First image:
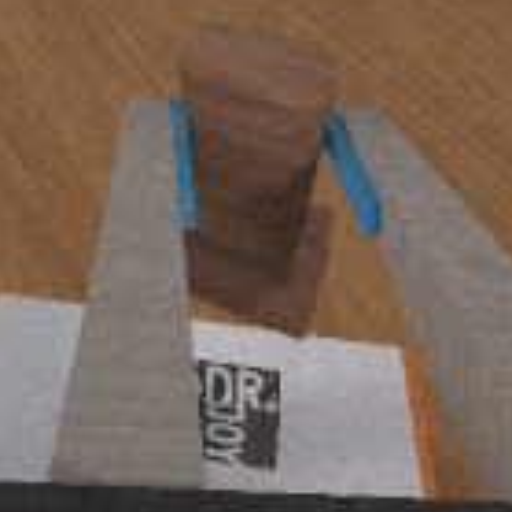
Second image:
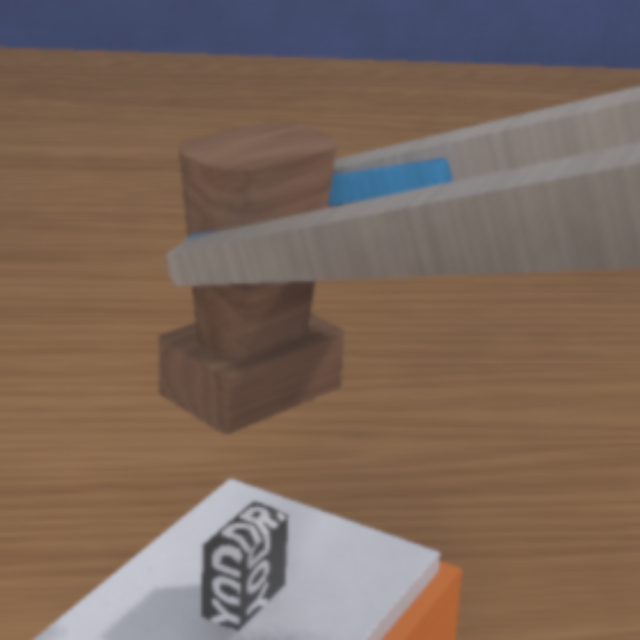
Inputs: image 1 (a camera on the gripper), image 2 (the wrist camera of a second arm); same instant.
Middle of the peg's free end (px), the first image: [237, 377]
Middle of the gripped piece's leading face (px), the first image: [244, 270]
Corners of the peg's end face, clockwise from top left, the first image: [206, 362], [269, 371], [269, 392], [205, 383]
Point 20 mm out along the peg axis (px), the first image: [243, 286]
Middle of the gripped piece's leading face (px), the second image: [251, 390]
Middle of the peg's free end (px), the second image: [246, 520]
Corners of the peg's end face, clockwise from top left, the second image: [218, 533], [255, 500], [274, 507], [237, 540]
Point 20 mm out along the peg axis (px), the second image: [250, 409]
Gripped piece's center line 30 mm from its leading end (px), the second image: [257, 208]
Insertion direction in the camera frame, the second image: [-0.08, 0.93, 0.36]
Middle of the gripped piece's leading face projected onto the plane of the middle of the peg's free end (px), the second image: [246, 520]
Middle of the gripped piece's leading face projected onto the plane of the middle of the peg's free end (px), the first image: [237, 377]
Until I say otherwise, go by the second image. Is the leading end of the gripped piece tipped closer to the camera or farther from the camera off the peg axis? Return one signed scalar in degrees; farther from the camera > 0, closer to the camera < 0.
0.0
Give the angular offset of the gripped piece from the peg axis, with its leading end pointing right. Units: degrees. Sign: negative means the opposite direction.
0.0
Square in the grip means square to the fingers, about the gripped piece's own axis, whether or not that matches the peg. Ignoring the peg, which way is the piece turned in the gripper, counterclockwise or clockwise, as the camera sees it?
It's turned clockwise in the gripper.
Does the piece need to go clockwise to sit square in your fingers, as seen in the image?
No
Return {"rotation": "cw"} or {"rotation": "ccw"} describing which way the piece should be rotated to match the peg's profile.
{"rotation": "ccw"}
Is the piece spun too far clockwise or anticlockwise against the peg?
clockwise
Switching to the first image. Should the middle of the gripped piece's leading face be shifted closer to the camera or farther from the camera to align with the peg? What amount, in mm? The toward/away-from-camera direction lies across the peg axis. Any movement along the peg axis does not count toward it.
0.0 mm
